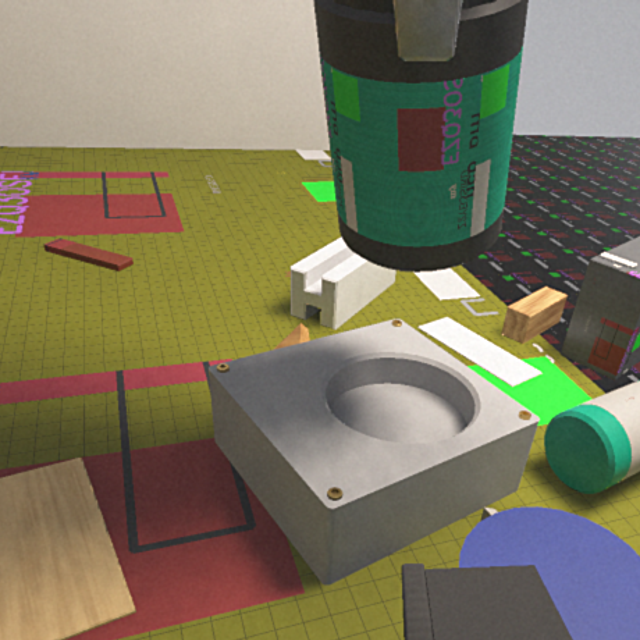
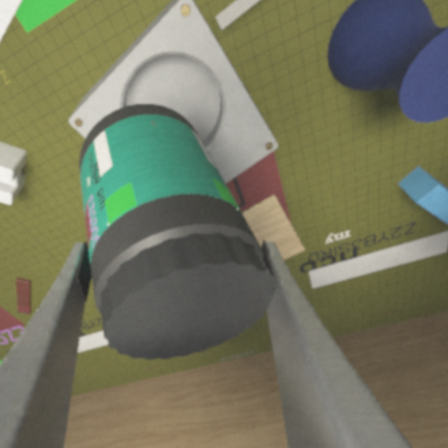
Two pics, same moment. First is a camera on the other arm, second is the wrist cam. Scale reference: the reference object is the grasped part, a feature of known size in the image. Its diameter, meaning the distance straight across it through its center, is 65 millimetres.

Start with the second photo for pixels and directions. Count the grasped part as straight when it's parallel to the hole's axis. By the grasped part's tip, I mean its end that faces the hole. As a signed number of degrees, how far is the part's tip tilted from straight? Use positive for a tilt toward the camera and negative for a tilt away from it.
+6°
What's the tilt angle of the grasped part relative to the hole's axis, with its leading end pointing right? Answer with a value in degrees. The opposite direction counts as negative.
-15
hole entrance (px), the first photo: (401, 393)
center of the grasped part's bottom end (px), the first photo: (419, 226)
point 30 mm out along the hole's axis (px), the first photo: (409, 334)
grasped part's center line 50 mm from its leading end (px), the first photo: (420, 95)
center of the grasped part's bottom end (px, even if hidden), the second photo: (142, 165)
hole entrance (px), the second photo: (173, 114)
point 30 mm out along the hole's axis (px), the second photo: (173, 132)
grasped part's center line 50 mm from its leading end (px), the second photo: (163, 230)
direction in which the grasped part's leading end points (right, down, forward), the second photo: [-0.25, -0.77, 0.58]
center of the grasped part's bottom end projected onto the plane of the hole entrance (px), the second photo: (149, 116)
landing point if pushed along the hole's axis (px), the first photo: (400, 374)
